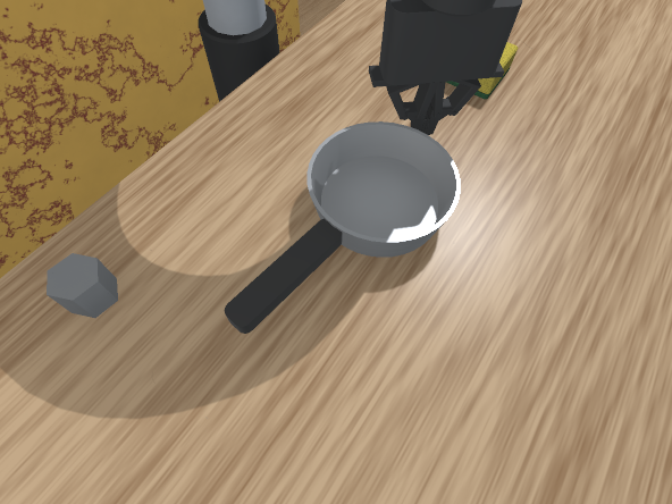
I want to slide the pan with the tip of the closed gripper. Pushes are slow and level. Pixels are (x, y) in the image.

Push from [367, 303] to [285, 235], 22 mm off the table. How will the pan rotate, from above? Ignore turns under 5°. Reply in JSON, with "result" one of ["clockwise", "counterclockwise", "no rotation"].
{"result": "clockwise"}
